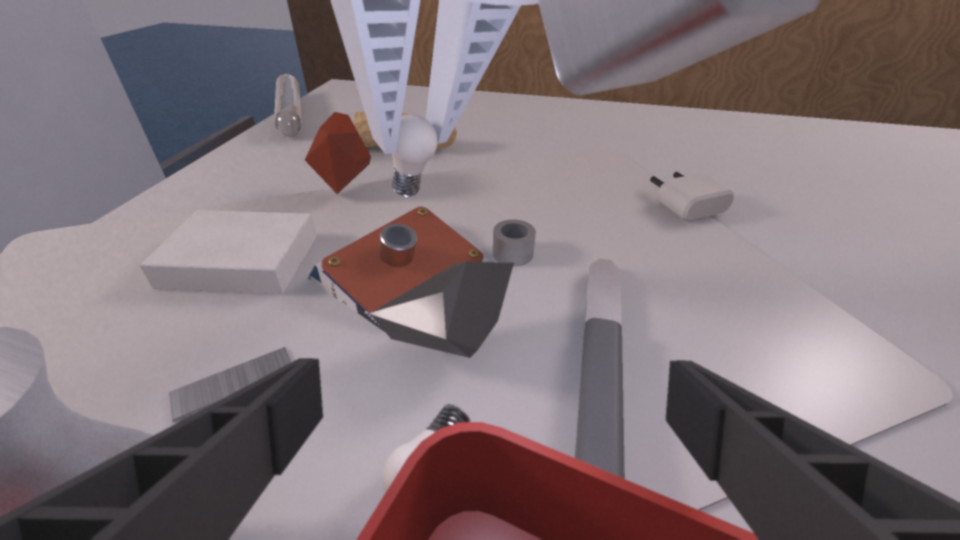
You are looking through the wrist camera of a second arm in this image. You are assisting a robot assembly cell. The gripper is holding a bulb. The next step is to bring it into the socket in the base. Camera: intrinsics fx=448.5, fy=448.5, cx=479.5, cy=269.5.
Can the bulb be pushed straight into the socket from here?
Yes. It's lined up and straight, so push it straight in.

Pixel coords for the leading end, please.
[405, 188]

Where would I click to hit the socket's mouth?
[399, 235]

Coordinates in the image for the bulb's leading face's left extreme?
[392, 186]

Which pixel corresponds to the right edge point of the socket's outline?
[412, 238]

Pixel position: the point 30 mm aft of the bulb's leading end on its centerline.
[414, 128]

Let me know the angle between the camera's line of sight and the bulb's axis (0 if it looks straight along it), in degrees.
50°

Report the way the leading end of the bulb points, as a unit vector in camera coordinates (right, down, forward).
[-0.23, 0.64, 0.74]

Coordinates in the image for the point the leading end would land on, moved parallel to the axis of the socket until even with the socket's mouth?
[398, 235]

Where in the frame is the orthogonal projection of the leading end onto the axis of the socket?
[405, 189]

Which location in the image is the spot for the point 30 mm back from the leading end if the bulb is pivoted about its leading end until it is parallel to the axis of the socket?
[414, 128]

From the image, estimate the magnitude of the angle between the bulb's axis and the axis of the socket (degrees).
0°
